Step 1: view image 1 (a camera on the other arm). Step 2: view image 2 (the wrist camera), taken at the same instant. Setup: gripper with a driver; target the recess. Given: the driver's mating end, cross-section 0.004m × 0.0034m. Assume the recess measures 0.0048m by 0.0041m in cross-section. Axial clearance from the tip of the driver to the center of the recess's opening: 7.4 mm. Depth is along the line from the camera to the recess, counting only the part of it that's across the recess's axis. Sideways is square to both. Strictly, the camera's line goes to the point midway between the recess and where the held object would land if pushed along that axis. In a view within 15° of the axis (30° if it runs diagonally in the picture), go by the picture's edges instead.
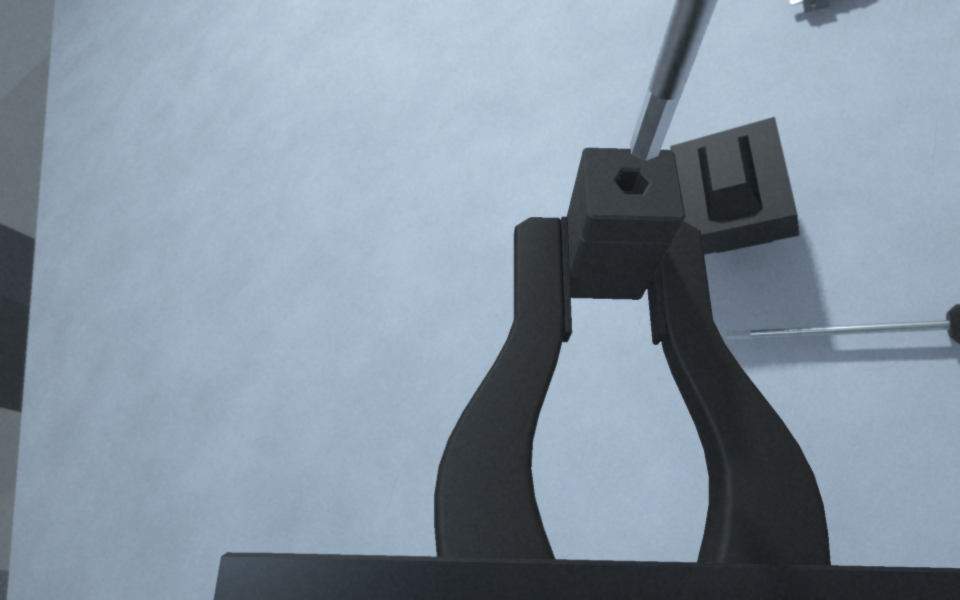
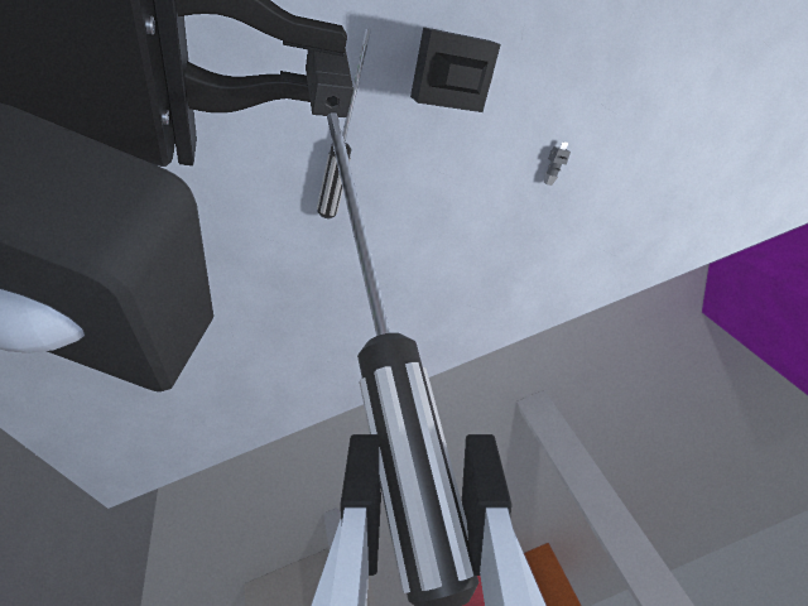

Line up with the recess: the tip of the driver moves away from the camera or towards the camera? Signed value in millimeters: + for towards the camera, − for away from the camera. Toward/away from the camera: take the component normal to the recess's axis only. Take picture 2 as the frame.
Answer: -0.8
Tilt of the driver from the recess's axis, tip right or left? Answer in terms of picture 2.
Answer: left
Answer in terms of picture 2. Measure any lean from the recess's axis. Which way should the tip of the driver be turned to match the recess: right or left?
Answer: Right
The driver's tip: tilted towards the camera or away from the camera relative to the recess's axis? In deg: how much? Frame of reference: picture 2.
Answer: 1° towards
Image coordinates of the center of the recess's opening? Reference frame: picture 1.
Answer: x=633, y=181
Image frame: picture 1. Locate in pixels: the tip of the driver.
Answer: x=643, y=151
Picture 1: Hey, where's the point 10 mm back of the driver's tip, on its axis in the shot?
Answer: x=665, y=88
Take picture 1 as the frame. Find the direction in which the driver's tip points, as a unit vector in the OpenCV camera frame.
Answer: [-0.02, 0.51, 0.86]
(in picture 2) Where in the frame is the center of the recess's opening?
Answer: x=332, y=102
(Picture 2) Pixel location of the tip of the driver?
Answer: x=332, y=116
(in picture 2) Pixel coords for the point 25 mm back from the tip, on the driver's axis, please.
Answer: x=345, y=174
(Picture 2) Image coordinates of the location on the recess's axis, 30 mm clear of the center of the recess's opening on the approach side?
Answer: x=343, y=169
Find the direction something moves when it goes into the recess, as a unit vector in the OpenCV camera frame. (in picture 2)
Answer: [-0.18, -0.89, 0.41]
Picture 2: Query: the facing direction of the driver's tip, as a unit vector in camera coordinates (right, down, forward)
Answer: [-0.23, -0.89, 0.39]
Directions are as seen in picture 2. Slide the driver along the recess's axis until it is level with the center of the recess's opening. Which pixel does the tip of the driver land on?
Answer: x=329, y=100
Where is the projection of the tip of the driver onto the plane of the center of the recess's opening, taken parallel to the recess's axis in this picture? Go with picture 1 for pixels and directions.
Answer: x=630, y=187
